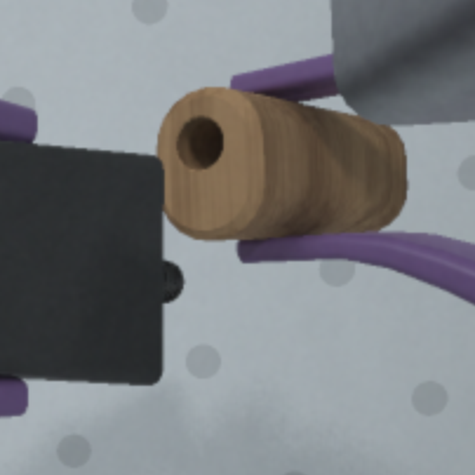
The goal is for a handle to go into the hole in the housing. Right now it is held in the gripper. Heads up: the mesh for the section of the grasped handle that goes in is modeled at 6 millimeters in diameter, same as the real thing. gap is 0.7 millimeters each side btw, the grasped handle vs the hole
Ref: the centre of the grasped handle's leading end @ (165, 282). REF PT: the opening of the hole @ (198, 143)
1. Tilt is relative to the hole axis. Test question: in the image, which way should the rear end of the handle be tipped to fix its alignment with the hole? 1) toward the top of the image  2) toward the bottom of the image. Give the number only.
2
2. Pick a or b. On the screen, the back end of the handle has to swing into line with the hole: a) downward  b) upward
a
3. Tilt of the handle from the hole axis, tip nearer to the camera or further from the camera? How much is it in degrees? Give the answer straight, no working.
Nearer, 1 deg
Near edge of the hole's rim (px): (222, 142)
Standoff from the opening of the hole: 9.4 mm
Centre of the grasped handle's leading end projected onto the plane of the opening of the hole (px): (199, 278)
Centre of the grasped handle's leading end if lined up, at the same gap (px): (164, 140)
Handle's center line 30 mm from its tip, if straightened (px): (26, 296)
